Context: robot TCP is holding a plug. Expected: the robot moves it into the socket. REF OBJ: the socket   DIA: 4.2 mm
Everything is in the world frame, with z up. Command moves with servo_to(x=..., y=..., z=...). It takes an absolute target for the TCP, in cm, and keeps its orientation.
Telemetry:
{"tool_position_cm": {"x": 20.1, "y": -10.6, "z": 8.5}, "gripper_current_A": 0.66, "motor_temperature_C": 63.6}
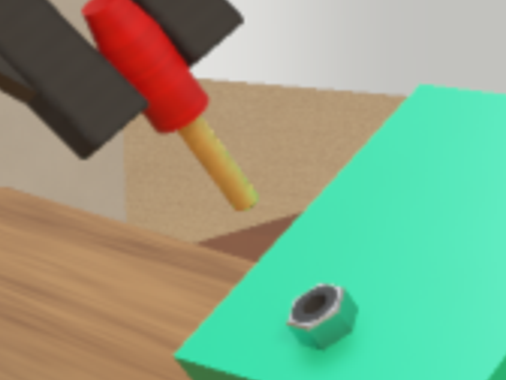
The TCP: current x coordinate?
20.1 cm
